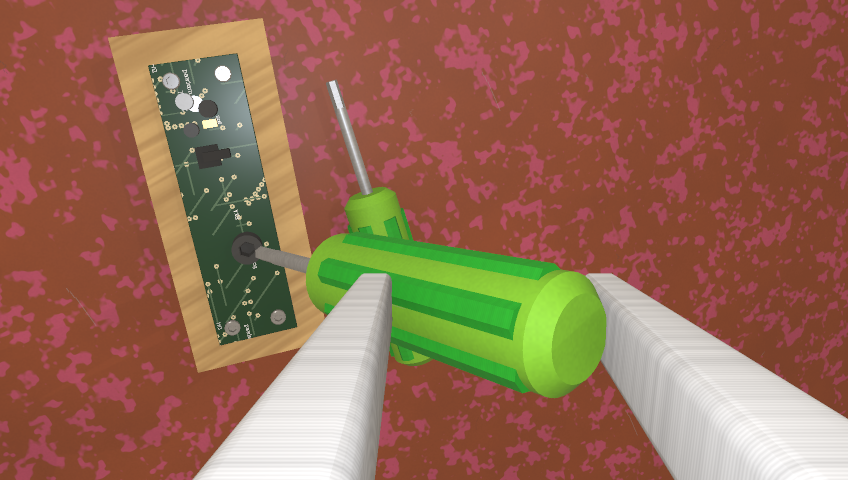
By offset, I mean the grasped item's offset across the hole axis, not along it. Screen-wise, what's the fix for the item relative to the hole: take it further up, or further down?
Take it further down on the screen.

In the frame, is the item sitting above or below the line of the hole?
Above

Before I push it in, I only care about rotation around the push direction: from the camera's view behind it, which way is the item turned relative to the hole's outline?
Clockwise

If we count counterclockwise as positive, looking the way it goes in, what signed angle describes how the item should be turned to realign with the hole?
9°

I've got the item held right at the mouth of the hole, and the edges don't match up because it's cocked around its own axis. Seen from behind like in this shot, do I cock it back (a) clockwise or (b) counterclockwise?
b

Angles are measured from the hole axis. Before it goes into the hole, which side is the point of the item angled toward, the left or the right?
It's angled toward the left.

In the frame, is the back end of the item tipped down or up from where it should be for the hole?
up

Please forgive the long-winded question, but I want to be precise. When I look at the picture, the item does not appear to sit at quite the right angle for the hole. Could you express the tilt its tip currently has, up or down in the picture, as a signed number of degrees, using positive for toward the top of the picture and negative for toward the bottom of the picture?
-4°

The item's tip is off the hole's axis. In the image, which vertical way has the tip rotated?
Down

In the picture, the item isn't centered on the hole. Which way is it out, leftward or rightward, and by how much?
Rightward, 4.3 mm

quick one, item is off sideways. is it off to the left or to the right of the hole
to the right
